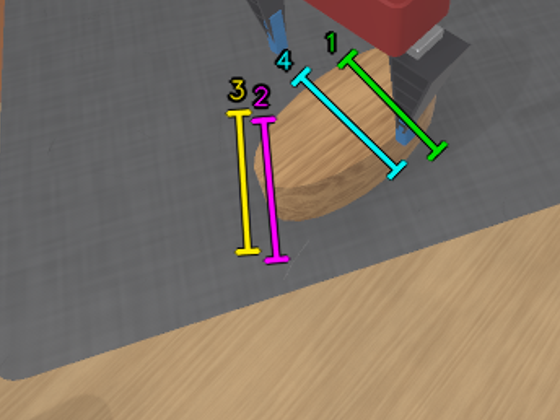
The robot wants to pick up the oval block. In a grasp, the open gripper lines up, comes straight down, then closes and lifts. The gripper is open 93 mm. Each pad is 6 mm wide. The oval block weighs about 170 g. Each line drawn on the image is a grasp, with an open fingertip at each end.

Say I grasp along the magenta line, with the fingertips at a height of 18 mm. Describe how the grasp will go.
It slips out as the fingers close.
